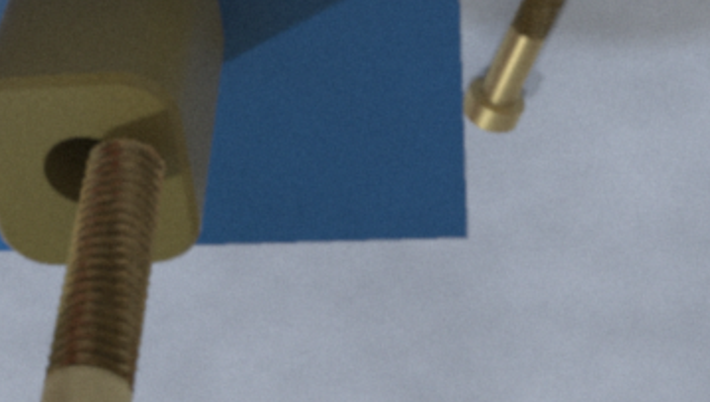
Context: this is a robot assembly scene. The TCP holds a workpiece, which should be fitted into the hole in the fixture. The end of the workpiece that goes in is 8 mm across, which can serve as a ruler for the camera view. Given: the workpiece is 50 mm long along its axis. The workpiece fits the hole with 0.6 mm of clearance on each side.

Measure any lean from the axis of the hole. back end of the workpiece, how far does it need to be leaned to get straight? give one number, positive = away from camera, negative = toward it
-7°
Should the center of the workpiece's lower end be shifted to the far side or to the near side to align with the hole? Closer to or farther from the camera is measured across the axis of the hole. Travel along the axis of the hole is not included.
Far side
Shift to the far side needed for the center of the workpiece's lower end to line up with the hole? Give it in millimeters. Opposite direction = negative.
3
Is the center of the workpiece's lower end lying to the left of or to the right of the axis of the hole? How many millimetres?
Right, 4 mm
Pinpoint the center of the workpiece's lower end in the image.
(126, 162)
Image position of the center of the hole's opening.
(87, 171)
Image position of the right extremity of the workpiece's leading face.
(164, 170)
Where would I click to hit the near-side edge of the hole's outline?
(94, 137)
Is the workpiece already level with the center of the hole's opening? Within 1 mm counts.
Yes
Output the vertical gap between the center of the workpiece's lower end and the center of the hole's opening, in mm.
1 mm
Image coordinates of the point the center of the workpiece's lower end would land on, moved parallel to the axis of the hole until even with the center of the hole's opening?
(127, 158)
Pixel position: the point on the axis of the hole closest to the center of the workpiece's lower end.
(86, 175)
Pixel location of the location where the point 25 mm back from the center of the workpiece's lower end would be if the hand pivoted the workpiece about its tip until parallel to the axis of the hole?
(87, 353)
